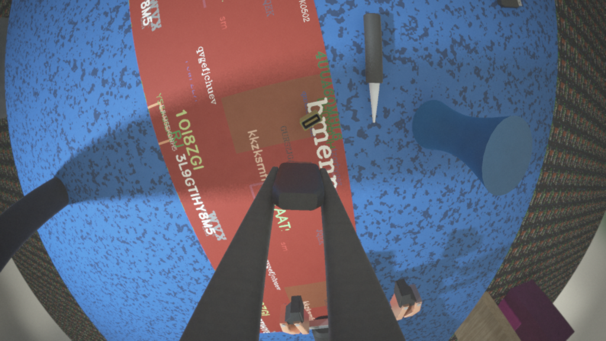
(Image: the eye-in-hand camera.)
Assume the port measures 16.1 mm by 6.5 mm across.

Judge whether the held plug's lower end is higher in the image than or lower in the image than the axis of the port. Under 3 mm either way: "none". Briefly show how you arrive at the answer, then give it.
Tip at (299, 166), port at (311, 121)
Gap along the axis ≈ 76.0 mm
Pushed straight in, it lands at (298, 138)
Its miss has a component of 16.9 px down in the image
Scale that way ≈ 1.09 px/mm
Offset = 16.9 / 1.09 = 15.5 mm
Final answer: Lower
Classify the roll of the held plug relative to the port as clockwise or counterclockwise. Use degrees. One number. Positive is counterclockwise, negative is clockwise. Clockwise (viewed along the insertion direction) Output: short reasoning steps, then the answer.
Across its tip, its midline runs from (285, 166) to (312, 166)
Matched to the port, that would run from (287, 173) to (310, 159)
So it's rolled about 33° clockwise
Final answer: -33
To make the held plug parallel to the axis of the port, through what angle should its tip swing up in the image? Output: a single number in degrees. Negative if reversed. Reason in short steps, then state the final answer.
Tip at (299, 166)
30 mm back along its center line: (298, 184)
If it were straight, that would be at (299, 187)
The difference has a component of 3.1 px up in the image
At about 1.89 px/mm, that's 3.1 / 1.89 = 1.6 mm
Its back end leans asin(1.6 / 30) = 3° that way, so its tip points down in the image
Final answer: +3
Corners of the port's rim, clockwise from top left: (301, 122), (317, 113), (320, 120), (305, 129)
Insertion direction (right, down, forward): [-0.02, -0.35, 0.94]
